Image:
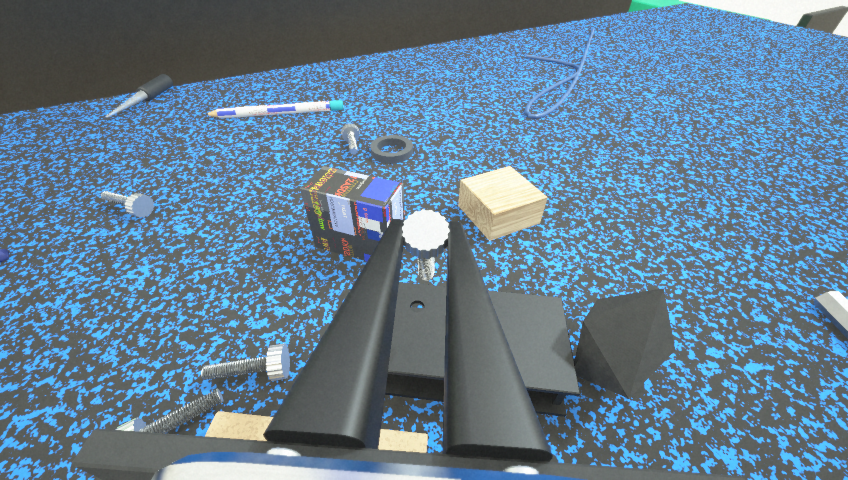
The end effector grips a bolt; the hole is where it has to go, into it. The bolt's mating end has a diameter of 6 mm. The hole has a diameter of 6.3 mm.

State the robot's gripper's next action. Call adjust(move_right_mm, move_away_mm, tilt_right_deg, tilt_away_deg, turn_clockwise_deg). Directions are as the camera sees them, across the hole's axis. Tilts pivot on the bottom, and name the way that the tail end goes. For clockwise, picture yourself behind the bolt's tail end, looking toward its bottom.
adjust(-3.6, 4.3, 1, 17, 0)
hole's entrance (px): [417, 306]
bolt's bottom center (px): [426, 273]
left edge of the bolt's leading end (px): [418, 273]
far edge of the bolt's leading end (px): [426, 266]
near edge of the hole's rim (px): [417, 312]
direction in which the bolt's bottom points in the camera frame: [0.02, 0.49, 0.87]
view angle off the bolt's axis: 24.1°
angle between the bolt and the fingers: 72.6°
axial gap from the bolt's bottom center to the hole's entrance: 26 mm
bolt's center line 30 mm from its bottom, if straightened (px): [427, 211]
